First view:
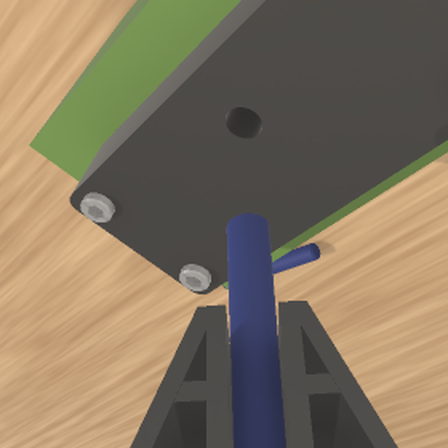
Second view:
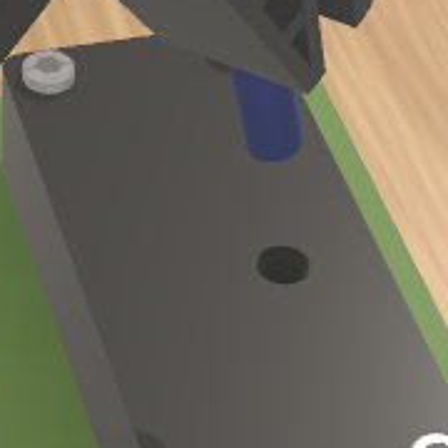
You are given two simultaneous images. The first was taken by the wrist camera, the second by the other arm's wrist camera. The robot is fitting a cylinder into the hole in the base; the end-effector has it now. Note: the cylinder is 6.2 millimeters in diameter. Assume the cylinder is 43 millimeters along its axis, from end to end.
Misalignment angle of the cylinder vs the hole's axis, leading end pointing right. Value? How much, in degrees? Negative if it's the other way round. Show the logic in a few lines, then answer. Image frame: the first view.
Leading end at x=247, y=223
30 mm back along its center line: x=258, y=416
If it were straight, that would be at x=187, y=400
The difference has a component of 72.8 px right
At about 8.45 px/mm, that's 72.8 / 8.45 = 8.6 mm
Its back end leans asin(8.6 / 30) = 17° that way, so its leading end points left
=> -17
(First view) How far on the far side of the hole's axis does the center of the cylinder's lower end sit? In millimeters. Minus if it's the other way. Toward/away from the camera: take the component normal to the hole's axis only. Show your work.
The first view: leading end at x=247, y=223, hole at x=243, y=123
The second view: leading end at x=275, y=143, hole at x=283, y=264
Let g be the gap along the axis, d the offset away from the first view's camera, and s the offset to the right in the first view
s ≈ 6.1 mm
In the first view it looks 13.4 mm out along the axis: 0.63 g + 0.77 d - 0.03 s = 13.4
In the second view it looks -2.7 mm across the axis (right is positive): -0.74 d - 0.67 s = -2.7
Solving: g = 23.9 mm, d = -1.9 mm
=> -1.9
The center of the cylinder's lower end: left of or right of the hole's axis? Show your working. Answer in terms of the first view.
Leading end at x=247, y=223, hole at x=243, y=123
Gap along the axis ≈ 23.7 mm
Pushed straight in, it lands at x=280, y=127
Its miss has a component of 35.8 px right
Scale that way ≈ 5.84 px/mm
Offset = 35.8 / 5.84 = 6.1 mm
=> right
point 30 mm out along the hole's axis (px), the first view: x=193, y=247
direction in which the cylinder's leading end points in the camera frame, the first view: [-0.05, -0.75, 0.66]
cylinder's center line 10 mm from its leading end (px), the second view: x=263, y=85
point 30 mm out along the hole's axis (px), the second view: x=311, y=68
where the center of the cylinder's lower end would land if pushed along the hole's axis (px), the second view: x=255, y=295
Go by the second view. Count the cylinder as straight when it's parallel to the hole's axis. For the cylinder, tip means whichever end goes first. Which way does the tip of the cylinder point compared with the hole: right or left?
Right
